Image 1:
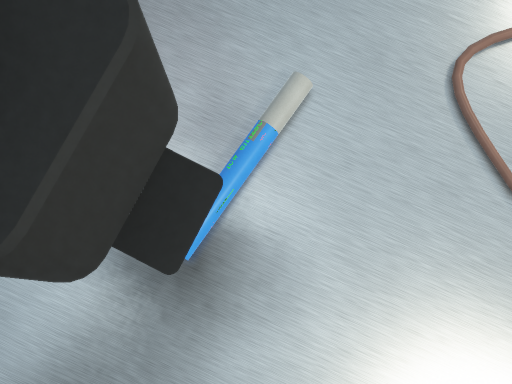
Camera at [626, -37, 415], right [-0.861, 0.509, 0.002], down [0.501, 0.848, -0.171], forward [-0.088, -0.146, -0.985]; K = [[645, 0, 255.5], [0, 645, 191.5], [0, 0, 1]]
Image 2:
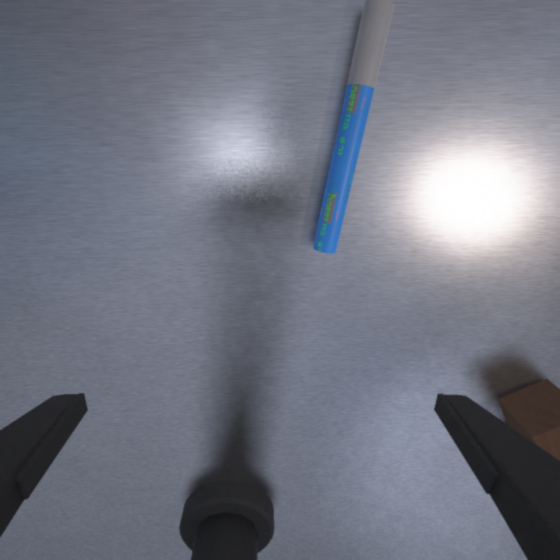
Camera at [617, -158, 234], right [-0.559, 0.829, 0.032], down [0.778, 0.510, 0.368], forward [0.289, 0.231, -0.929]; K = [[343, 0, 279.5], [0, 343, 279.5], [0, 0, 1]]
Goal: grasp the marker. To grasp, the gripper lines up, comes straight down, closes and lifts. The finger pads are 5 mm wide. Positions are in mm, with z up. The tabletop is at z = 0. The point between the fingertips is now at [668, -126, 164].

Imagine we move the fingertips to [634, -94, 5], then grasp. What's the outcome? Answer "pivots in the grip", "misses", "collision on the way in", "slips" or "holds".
holds
